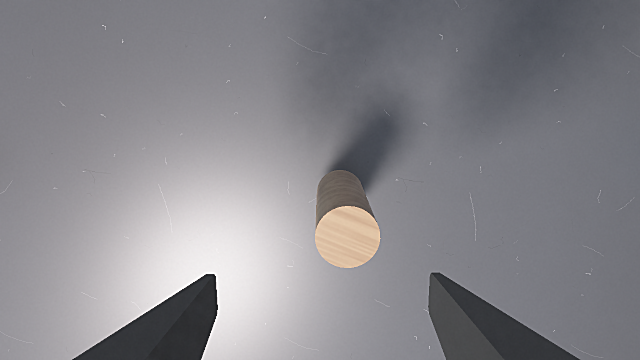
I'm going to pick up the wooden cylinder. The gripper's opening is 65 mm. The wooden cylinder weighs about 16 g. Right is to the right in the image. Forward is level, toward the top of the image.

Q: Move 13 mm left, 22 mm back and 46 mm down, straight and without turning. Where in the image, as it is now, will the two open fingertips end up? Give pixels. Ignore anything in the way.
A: (214, 288) and (368, 287)

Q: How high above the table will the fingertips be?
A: 41 mm

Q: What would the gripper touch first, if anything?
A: Nothing

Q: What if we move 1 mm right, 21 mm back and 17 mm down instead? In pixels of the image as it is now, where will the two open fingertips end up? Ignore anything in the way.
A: (235, 323) and (417, 322)

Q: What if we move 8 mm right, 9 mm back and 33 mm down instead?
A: (258, 272) and (426, 271)

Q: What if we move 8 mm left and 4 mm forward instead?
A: (189, 278) and (402, 277)

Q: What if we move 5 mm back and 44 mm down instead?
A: (243, 253) and (401, 252)

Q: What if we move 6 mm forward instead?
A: (215, 275) and (430, 274)

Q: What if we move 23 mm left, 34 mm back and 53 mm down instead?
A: (198, 305) and (344, 304)

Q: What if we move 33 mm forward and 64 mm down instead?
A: (247, 153) and (397, 152)
